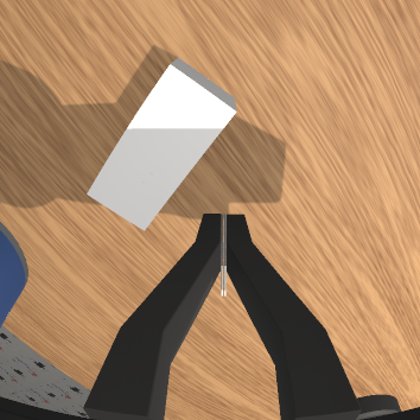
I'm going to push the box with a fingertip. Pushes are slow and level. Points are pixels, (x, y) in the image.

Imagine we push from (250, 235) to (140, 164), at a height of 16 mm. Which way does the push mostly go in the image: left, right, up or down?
left

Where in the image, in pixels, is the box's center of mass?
(159, 145)

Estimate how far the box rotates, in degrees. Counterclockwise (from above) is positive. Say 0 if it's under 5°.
-41
